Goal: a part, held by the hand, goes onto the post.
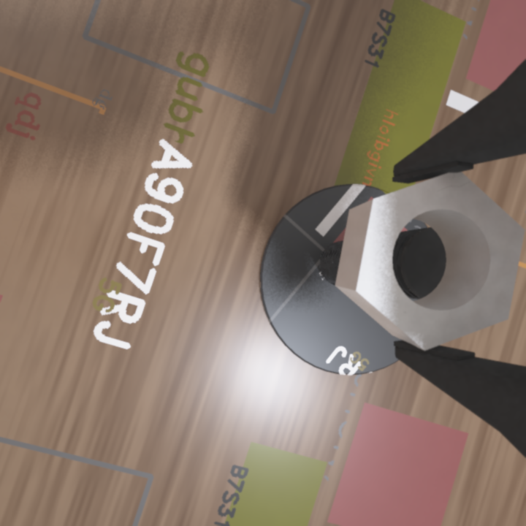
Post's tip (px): (437, 264)
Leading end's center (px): (405, 260)
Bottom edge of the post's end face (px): (437, 299)
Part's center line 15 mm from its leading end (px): (436, 259)
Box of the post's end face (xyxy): [404, 229, 469, 299]
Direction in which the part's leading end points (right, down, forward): [-0.07, -0.01, 1.00]
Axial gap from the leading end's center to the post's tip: 4.7 mm
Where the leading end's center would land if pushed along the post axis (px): (396, 260)
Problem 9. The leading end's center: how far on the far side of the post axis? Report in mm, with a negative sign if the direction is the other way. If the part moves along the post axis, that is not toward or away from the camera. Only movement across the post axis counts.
-11.2
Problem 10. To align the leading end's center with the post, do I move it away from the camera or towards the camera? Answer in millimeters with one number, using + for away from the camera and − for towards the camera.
+11.2
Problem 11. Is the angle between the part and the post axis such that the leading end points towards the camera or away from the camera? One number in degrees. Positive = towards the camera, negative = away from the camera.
-5
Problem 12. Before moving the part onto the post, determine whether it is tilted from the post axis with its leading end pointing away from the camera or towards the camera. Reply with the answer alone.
Away
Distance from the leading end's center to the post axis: 11.3 mm
